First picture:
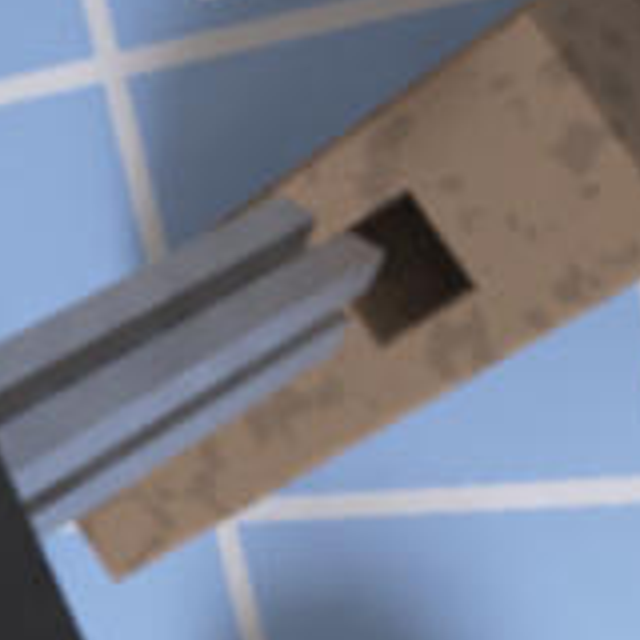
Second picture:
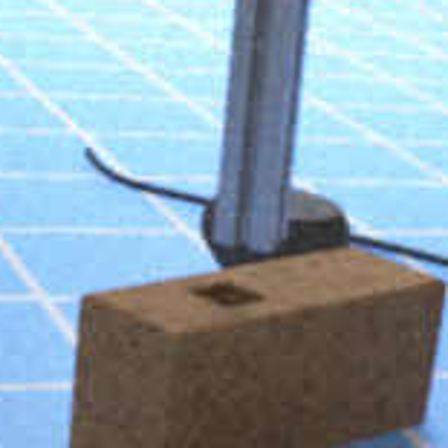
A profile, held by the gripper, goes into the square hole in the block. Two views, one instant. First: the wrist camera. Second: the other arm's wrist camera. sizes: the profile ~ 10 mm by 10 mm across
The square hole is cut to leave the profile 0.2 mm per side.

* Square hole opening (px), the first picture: x=392, y=267
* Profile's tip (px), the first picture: x=308, y=273
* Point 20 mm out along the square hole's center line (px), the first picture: x=283, y=336
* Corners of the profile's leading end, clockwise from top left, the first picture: x=281, y=194, x=385, y=252, x=335, y=351, x=235, y=293
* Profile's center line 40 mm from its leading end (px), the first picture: x=60, y=417
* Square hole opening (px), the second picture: x=227, y=294
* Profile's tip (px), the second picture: x=249, y=239
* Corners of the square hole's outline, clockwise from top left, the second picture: x=185, y=289, x=228, y=281, x=269, y=299, x=226, y=307
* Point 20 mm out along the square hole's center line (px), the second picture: x=240, y=181
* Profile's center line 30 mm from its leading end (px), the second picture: x=267, y=62
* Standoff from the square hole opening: 10.8 mm
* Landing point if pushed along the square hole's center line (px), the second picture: x=242, y=299
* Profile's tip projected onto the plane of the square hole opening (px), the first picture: x=366, y=238
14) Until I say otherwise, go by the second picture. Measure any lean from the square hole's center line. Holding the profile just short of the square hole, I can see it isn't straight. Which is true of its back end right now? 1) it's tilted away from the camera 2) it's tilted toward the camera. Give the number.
2
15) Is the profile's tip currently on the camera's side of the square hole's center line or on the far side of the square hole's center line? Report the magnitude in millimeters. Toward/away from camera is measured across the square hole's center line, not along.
Camera's side, 2.0 mm
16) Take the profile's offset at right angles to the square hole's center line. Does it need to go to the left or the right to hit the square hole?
left
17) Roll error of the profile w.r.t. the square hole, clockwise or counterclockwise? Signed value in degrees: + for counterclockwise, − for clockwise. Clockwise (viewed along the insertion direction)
+28
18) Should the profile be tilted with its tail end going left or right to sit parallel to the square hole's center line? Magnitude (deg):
Right, 1°
